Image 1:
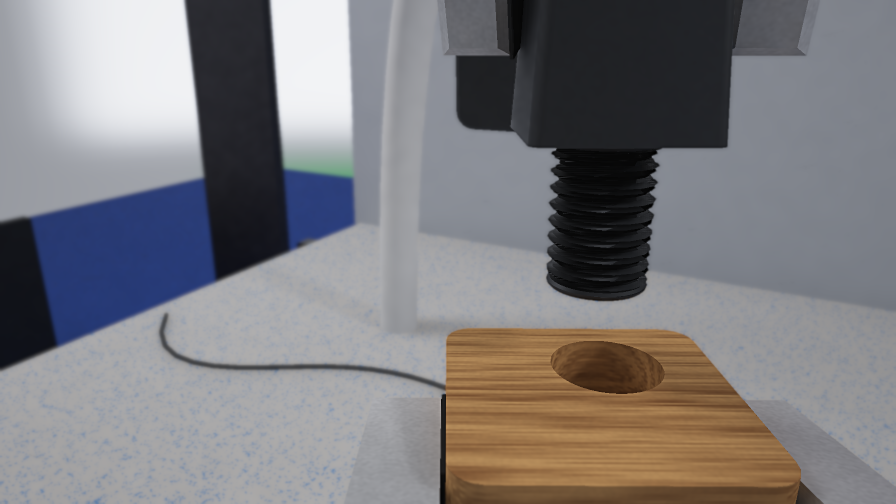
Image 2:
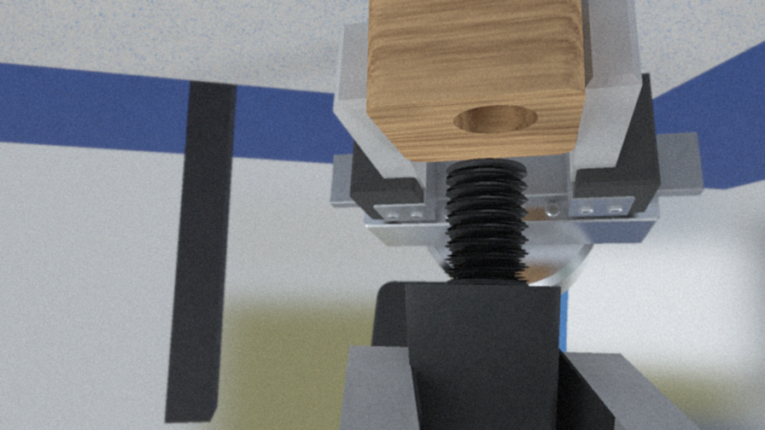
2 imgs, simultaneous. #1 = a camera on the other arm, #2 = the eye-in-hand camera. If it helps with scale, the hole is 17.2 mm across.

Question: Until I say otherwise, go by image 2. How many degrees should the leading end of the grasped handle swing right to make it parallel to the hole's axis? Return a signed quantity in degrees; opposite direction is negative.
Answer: -1
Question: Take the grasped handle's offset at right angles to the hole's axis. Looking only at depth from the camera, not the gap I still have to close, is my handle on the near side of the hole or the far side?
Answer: It's on the near side.
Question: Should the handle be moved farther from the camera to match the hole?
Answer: Yes
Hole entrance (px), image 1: (606, 365)
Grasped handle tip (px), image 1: (595, 284)
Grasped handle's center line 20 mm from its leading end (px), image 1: (604, 157)
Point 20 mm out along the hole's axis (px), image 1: (618, 241)
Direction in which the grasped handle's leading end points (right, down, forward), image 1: [0.00, 0.95, 0.30]
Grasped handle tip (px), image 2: (485, 168)
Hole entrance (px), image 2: (494, 120)
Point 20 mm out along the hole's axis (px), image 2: (496, 215)
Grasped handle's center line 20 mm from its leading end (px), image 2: (486, 271)
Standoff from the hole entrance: 11.5 mm
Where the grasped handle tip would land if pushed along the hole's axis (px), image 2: (485, 112)
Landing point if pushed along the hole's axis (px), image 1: (589, 349)
